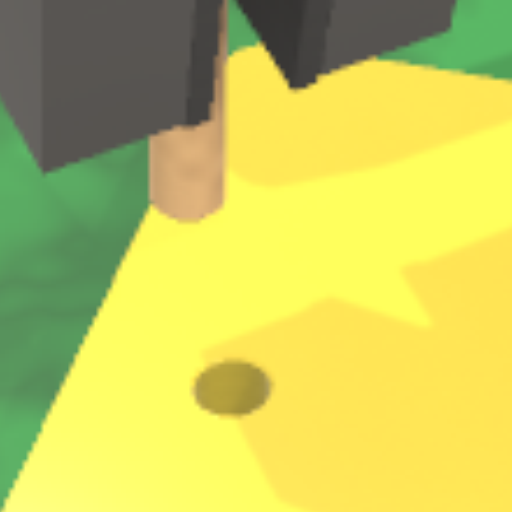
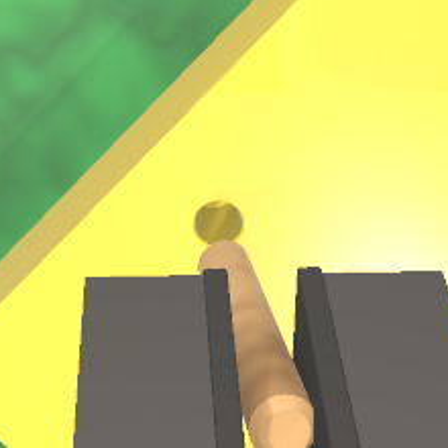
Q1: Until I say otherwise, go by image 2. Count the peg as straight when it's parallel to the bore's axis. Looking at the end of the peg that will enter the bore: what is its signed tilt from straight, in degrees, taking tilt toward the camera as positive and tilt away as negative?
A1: -3°
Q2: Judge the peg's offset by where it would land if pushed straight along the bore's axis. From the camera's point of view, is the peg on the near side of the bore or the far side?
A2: The near side.
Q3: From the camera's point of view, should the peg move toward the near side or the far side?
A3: Toward the far side.
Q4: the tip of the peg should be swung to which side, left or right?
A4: right
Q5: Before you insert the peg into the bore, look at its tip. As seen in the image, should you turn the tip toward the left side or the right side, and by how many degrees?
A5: The right side, 6 degrees
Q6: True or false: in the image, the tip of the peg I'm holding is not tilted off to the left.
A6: False
